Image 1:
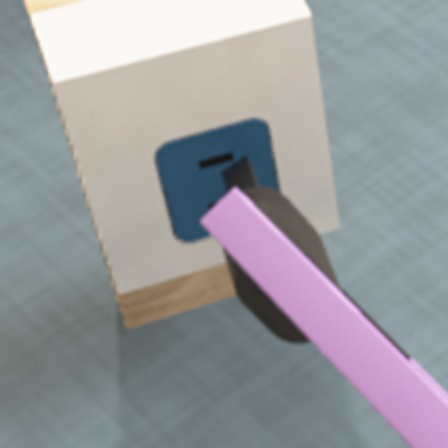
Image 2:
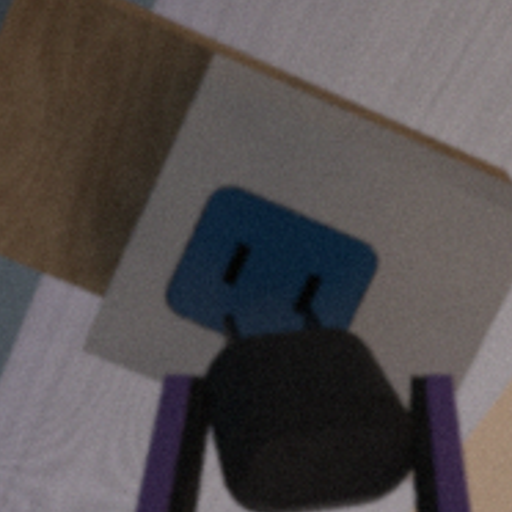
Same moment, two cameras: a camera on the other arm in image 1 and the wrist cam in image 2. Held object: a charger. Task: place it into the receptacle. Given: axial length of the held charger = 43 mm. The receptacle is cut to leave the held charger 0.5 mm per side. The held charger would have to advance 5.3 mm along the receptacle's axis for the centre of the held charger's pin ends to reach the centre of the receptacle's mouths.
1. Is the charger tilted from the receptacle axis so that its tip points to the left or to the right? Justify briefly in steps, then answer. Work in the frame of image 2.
Tip at (267, 327)
30 mm back along its center line: (306, 417)
If it were straight, that would be at (262, 420)
The difference has a component of 43.2 px to the right
At about 7.5 px/mm, that's 43.2 / 7.5 = 5.8 mm
Its rear end leans asin(5.8 / 30) = 11° that way, so its tip points to the left
Answer: Left
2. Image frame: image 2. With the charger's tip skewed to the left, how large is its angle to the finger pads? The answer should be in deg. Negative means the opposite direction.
14
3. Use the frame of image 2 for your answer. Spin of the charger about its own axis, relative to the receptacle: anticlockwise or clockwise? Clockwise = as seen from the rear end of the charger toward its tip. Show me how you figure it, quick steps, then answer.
Across its tip, its midline runs from (223, 331) to (311, 322)
Matched to the receptacle, that would run from (227, 313) to (307, 341)
So it's rolled about 25° anticlockwise
Answer: Anticlockwise
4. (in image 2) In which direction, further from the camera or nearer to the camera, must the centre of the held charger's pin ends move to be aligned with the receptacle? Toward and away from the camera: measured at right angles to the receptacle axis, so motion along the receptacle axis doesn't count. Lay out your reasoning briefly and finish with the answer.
Image 2: tip at (267, 327), receptacle at (271, 279)
Image 1: tip at (253, 184), receptacle at (220, 182)
Let g be the gap along the axis, d the offset away from image 2's camera, and s the offset to the right in image 2
s ≈ -0.3 mm
In image 2 it looks 7.5 mm out along the axis: 0.36 g + 0.93 d = 7.5
In image 1 it looks 2.8 mm out along the axis: 0.69 g - 0.17 d - 0.7 s = 2.8
Solving: g = 5.2 mm, d = 6.0 mm
Answer: Nearer
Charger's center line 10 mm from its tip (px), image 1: (261, 210)
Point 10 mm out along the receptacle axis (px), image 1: (234, 213)
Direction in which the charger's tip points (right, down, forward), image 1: [-0.32, -0.57, 0.76]
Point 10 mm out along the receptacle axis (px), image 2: (270, 303)
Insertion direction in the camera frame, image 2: [-0.04, -0.17, 0.98]
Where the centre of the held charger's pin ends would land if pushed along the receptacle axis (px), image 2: (268, 313)
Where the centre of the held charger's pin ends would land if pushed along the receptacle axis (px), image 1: (245, 168)
